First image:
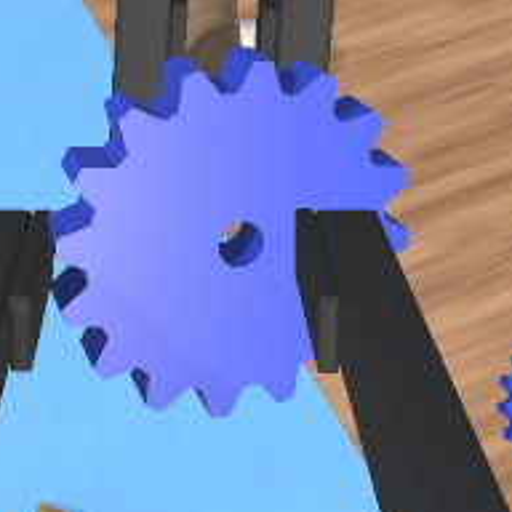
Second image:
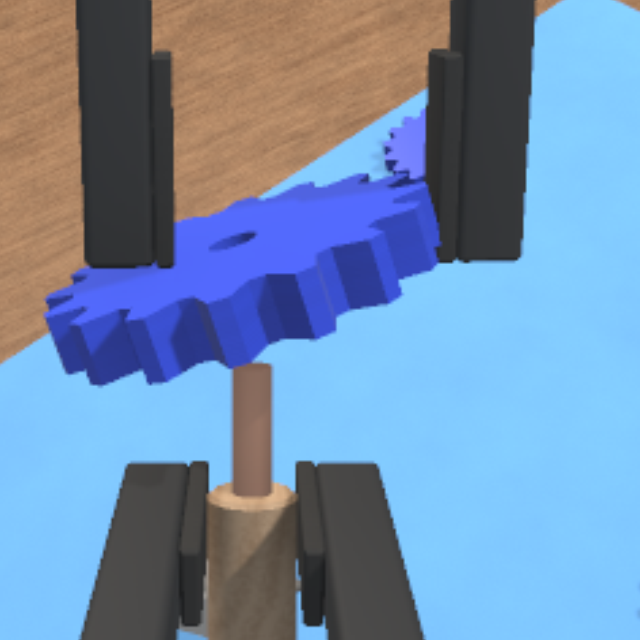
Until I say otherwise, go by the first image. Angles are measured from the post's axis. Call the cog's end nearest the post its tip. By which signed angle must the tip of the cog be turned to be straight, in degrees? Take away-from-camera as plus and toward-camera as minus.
-6°
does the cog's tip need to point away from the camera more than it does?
no
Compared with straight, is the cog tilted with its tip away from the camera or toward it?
It's tilted with its tip away from the camera.
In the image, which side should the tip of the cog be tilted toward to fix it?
Right
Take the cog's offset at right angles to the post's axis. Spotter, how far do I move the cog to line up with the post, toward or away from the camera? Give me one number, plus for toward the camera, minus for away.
+2.2 mm
